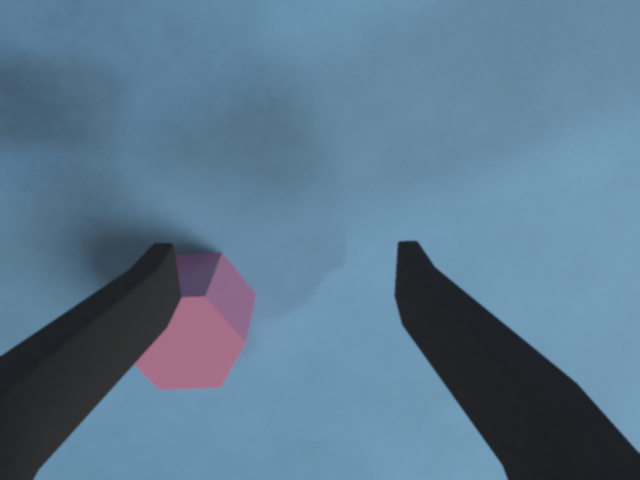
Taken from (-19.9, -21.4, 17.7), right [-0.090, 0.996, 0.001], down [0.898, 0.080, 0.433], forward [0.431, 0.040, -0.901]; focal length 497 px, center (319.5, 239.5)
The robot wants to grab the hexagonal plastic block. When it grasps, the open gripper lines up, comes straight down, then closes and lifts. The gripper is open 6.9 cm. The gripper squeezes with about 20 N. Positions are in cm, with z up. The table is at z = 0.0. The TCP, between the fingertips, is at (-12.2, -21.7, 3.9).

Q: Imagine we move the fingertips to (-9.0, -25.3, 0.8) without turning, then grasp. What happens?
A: It's held firmly, and lifts cleanly.
